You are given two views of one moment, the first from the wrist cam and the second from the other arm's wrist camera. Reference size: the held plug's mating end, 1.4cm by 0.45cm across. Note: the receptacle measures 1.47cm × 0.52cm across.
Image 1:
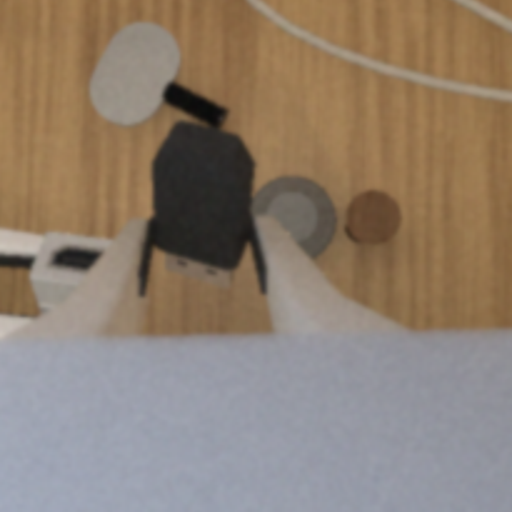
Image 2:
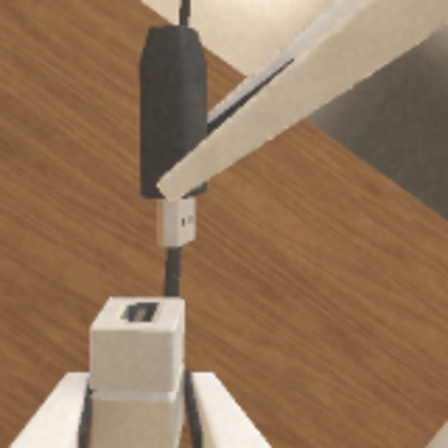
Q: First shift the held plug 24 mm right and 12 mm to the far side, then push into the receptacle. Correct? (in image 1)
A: No. That move goes the wrong way. Swing the held plug's tail end 2° left, pivoting on its tip. Turn it 9° counterclockwise, as seen from its tail end. Move the held plug 24 mm left and 12 mm to the far side. Then guide it straight in.
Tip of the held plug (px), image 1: (200, 271)
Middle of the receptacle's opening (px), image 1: (86, 260)
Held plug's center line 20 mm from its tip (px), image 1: (202, 209)
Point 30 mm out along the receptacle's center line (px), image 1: (66, 167)
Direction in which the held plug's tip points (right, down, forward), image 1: [0.01, 0.64, 0.77]
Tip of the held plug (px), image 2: (175, 243)
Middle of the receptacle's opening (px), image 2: (139, 311)
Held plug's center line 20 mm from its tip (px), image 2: (174, 134)
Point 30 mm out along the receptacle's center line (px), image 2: (138, 123)
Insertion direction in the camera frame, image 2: [0.00, 0.96, 0.27]
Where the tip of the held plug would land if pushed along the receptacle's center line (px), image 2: (174, 281)
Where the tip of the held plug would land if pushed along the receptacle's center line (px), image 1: (201, 291)
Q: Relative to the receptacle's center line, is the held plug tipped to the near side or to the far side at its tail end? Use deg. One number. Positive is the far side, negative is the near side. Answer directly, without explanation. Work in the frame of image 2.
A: 2
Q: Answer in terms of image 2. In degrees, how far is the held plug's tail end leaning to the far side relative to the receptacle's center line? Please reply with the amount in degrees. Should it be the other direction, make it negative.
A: 2
